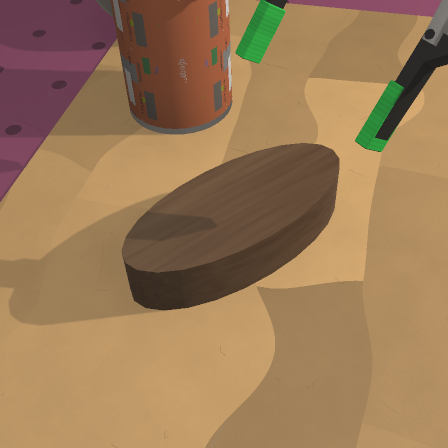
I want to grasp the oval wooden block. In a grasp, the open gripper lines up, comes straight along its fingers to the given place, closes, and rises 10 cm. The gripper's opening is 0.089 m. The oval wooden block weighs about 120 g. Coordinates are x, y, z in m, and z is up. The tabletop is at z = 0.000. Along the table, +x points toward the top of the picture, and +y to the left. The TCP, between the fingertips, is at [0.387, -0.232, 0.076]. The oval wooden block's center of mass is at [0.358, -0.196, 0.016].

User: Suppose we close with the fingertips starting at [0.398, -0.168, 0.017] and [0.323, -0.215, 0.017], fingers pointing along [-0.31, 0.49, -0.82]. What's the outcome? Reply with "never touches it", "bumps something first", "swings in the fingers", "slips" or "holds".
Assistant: holds
